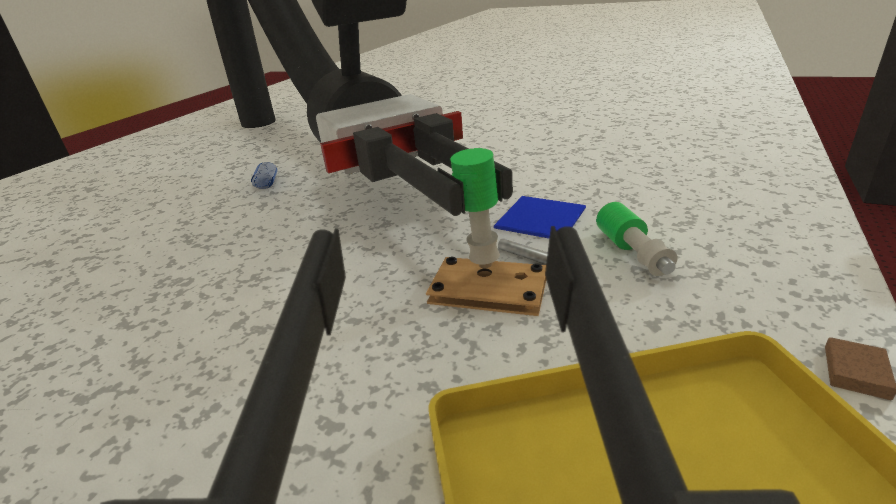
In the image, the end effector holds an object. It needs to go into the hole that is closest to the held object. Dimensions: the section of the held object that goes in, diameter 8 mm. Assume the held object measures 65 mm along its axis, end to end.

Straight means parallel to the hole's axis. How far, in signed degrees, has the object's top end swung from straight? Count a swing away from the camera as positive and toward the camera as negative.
-2°
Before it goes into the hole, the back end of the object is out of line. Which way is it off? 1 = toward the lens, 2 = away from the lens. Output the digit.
1
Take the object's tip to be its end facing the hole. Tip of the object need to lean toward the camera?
Yes
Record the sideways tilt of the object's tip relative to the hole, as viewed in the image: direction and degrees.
Right, 3°
